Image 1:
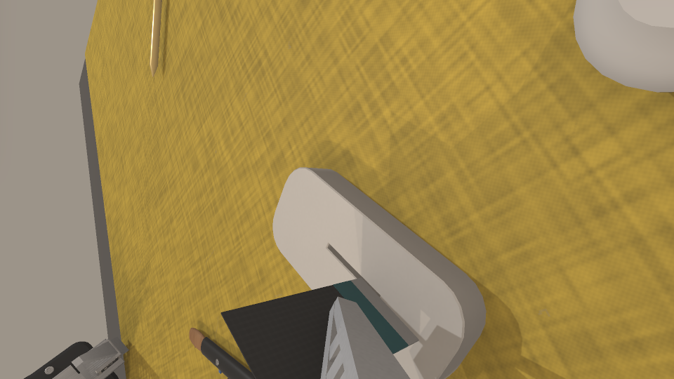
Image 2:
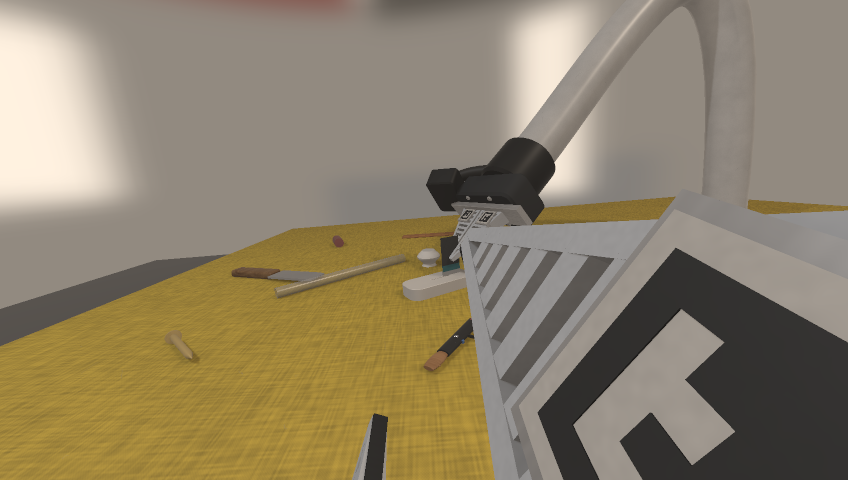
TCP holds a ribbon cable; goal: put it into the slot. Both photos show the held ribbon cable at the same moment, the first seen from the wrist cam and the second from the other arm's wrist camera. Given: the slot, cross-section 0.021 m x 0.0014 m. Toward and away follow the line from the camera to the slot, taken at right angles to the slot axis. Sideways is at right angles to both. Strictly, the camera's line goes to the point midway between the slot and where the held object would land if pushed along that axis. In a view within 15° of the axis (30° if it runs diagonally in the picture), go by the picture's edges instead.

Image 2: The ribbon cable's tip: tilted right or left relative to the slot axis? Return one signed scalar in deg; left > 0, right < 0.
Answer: 0.0
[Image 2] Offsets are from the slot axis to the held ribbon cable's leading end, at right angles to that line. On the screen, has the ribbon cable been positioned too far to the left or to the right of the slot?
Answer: It has been positioned too far to the right.
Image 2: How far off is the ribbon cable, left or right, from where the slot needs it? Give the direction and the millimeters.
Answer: 11.6 mm right
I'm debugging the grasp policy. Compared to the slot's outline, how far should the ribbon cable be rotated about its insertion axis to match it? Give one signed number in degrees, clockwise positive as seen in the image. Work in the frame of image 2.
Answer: -1.8°
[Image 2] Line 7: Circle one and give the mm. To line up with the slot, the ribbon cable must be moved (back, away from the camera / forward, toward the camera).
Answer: Forward, toward the camera, 7.6 mm
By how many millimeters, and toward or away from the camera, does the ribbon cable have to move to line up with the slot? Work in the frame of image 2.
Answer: 7.6 mm toward the camera.
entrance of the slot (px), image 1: (351, 270)
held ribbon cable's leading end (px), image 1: (387, 307)
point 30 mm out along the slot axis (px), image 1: (249, 292)
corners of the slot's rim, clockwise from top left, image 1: (328, 243), (379, 295), (377, 300), (326, 247)
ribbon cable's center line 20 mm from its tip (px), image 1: (325, 329)
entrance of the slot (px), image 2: (439, 277)
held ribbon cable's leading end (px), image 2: (451, 274)
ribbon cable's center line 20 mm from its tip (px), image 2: (450, 254)
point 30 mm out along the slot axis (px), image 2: (437, 247)
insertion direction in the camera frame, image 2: [0.08, 0.98, 0.19]
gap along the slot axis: 0.1 mm
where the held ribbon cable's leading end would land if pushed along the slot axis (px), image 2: (451, 274)
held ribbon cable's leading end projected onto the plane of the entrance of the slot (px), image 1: (388, 306)
